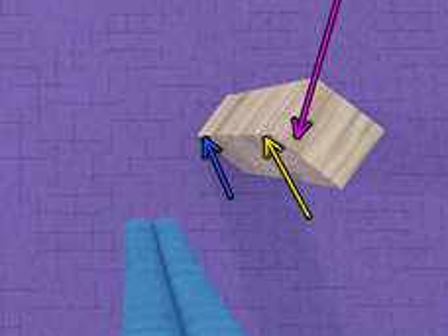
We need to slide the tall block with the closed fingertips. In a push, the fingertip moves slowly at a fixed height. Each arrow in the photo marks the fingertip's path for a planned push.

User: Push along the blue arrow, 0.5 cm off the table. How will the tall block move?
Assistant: It slides, and turns clockwise by about 20° (seen from above).
